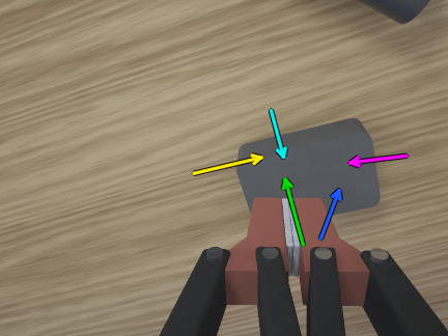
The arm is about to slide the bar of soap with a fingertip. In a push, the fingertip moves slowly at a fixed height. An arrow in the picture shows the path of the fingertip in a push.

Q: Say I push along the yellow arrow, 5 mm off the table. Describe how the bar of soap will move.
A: It slides, and turns clockwise by about 15° (seen from above).
